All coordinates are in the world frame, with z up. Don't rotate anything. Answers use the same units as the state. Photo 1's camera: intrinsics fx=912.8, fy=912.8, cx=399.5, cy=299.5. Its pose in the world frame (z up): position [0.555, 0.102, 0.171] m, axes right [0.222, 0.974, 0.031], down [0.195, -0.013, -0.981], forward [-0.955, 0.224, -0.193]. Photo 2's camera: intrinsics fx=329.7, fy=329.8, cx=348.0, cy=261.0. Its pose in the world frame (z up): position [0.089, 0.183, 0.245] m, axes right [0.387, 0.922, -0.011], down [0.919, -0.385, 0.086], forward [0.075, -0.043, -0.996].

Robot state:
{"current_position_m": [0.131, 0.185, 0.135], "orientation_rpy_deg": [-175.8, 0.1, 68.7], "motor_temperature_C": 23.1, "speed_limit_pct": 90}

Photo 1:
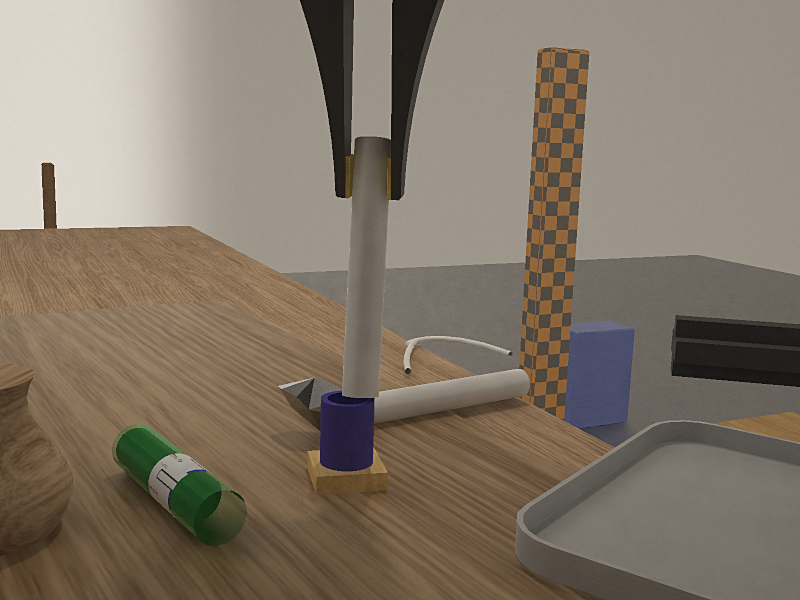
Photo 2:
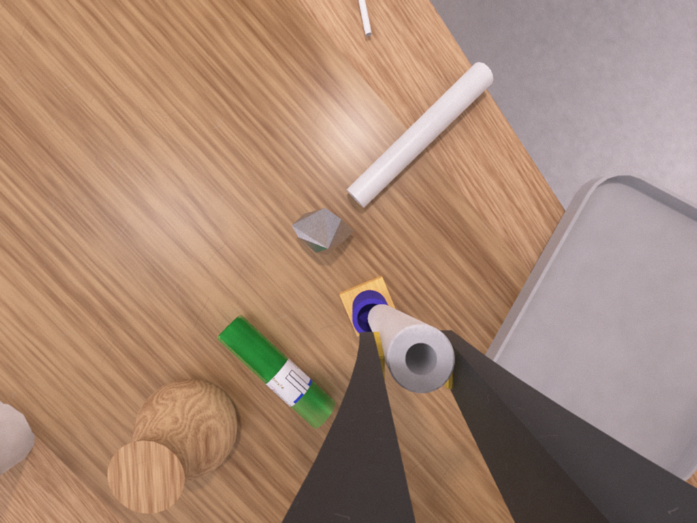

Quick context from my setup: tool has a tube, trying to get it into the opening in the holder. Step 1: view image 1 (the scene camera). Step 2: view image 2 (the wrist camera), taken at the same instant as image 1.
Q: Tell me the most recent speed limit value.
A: 90%
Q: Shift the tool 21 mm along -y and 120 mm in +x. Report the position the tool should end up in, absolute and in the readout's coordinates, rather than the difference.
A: [0.251, 0.164, 0.135]
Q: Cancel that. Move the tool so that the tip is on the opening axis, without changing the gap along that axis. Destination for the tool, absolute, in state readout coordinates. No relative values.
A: [0.129, 0.179, 0.135]
